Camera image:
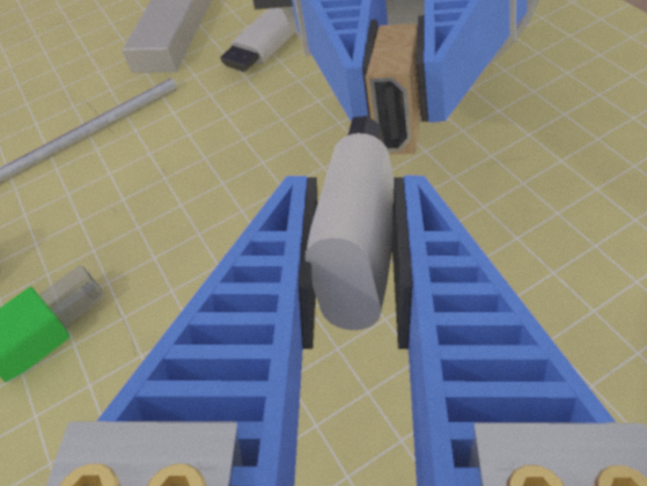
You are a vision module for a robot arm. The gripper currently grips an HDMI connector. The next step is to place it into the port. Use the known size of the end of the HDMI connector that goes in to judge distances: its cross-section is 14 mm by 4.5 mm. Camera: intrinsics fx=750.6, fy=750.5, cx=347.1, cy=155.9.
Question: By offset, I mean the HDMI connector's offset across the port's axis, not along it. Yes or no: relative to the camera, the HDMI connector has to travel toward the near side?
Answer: Yes

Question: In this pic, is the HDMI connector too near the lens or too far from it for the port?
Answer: Too far

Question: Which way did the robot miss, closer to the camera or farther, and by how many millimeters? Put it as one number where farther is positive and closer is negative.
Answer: +1 mm

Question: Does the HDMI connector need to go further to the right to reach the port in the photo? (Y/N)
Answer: Y

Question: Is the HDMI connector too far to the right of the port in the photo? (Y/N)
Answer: N

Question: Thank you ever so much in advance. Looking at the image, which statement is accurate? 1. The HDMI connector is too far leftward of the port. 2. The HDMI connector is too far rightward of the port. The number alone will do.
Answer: 1

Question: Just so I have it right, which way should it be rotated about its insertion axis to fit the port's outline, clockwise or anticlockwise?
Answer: Clockwise

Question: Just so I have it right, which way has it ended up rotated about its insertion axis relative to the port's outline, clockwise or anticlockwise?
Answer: Anticlockwise

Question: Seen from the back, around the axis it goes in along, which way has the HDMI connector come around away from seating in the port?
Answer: Counterclockwise
